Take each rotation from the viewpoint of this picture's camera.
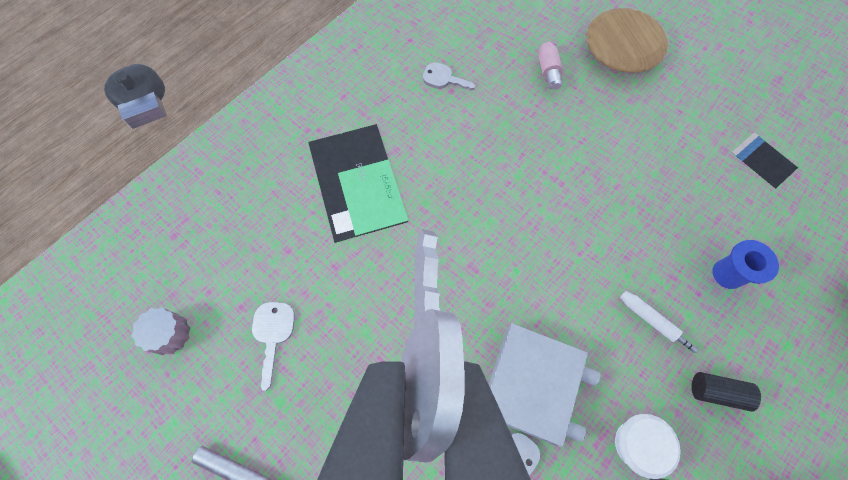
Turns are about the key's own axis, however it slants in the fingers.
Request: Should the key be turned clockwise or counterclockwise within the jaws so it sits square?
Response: Counterclockwise

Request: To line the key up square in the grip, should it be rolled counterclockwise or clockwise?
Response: Counterclockwise
